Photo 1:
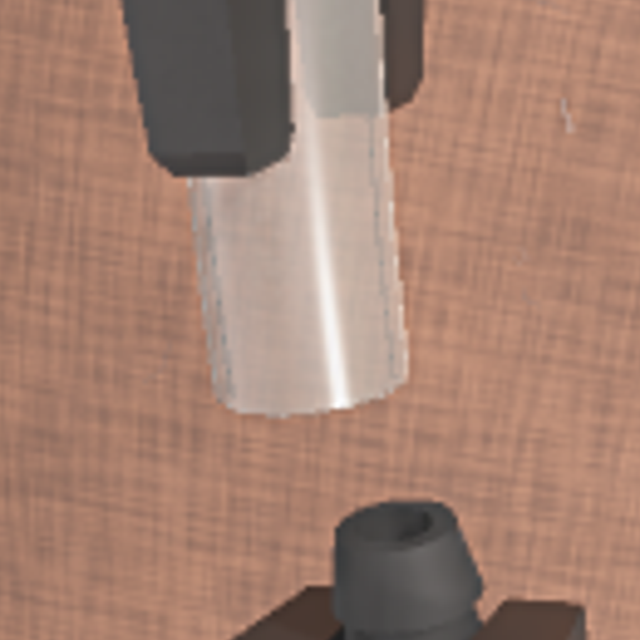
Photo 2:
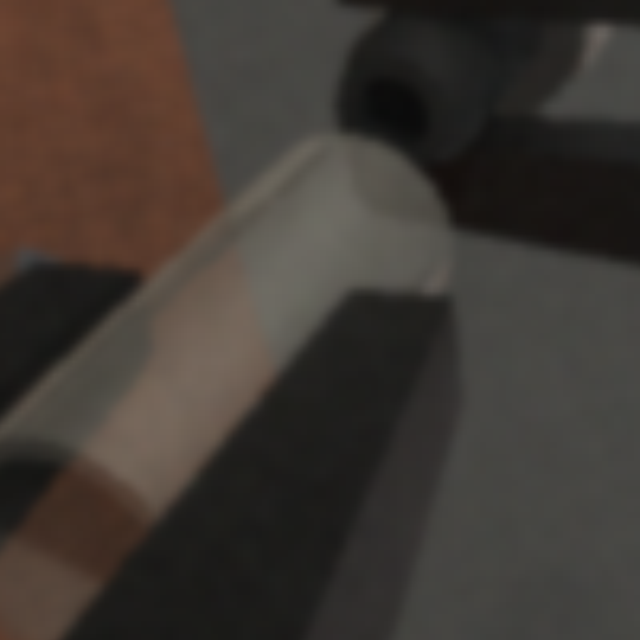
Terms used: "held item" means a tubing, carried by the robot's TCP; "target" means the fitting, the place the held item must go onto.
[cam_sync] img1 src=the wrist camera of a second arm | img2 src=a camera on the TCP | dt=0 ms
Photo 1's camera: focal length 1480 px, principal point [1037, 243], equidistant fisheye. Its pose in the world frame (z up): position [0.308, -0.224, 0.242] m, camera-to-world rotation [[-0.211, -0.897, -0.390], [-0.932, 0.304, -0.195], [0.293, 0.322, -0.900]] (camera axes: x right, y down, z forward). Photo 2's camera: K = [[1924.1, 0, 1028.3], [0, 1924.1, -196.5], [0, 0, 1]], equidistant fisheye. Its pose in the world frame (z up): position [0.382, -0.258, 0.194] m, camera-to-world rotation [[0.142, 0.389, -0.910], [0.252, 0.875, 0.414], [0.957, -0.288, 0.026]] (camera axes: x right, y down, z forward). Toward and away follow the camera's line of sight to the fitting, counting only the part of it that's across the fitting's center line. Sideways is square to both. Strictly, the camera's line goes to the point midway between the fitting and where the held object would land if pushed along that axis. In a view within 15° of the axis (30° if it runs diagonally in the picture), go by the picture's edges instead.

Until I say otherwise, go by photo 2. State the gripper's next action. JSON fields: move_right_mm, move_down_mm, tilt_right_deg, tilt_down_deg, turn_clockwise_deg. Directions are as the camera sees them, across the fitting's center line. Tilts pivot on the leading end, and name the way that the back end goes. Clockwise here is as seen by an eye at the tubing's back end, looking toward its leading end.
{"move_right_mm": -0.4, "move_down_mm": -4.6, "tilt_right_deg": 2, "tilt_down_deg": 0, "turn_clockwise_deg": 0}
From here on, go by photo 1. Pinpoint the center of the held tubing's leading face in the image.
[312, 384]
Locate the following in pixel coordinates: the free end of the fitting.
[394, 524]
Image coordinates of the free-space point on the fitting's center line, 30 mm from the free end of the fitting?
[340, 111]
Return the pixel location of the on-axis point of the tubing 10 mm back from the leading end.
[295, 245]
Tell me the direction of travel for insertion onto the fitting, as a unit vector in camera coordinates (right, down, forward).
[0.00, 0.97, 0.26]
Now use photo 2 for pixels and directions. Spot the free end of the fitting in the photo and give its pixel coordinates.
[391, 114]
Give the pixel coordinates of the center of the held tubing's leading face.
[356, 230]
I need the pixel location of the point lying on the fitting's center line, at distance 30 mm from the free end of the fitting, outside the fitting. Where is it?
[241, 282]
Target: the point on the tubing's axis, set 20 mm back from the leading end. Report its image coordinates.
[245, 355]
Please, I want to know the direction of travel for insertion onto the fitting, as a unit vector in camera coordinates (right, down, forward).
[0.00, -0.19, 0.98]
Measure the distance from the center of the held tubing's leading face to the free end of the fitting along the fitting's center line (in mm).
10.8
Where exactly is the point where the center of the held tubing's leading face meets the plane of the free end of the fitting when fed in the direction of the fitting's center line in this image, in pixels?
[402, 173]
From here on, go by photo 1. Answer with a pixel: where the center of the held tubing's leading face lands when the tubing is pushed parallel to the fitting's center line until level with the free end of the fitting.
[336, 524]
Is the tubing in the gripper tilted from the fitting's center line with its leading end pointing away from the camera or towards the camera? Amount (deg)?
1° towards
